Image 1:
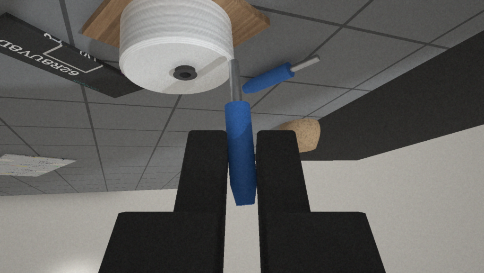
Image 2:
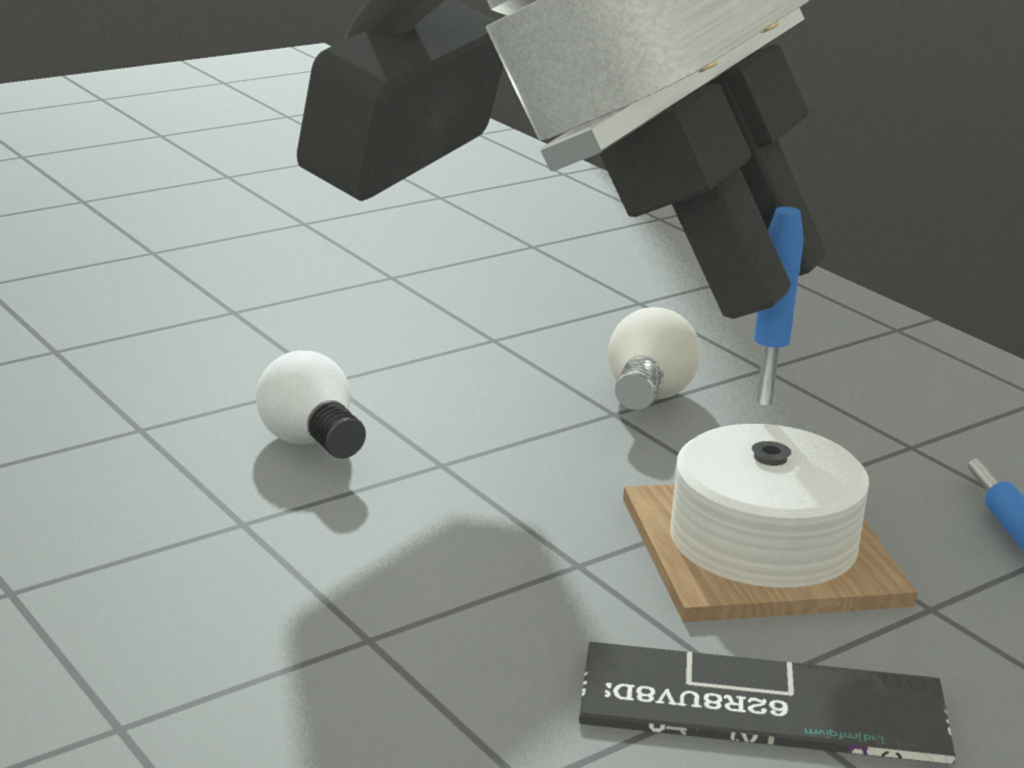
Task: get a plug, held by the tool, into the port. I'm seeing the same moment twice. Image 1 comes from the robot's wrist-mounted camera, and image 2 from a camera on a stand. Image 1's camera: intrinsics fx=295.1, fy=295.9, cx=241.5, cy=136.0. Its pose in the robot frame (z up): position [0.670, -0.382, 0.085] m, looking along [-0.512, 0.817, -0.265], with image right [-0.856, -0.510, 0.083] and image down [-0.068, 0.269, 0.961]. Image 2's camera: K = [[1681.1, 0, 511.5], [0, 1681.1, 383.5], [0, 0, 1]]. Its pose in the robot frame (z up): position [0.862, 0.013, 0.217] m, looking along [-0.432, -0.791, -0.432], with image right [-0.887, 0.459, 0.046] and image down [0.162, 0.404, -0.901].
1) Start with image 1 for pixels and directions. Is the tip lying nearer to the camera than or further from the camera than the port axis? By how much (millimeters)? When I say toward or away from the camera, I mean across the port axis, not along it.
nearer, 12.6 mm
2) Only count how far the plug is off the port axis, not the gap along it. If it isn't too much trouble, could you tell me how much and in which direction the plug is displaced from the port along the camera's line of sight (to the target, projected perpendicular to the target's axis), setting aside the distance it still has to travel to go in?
12.6 mm toward the camera
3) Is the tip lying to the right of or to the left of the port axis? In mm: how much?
right, 19.0 mm
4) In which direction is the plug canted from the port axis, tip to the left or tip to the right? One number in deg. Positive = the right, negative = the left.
0
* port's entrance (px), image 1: [185, 74]
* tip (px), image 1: [233, 60]
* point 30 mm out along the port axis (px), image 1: [187, 146]
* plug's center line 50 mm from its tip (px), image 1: [244, 196]
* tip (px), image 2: [764, 404]
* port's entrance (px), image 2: [771, 450]
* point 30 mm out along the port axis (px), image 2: [785, 338]
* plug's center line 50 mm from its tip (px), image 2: [786, 220]
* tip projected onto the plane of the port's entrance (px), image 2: [763, 409]
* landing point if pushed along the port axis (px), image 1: [233, 57]
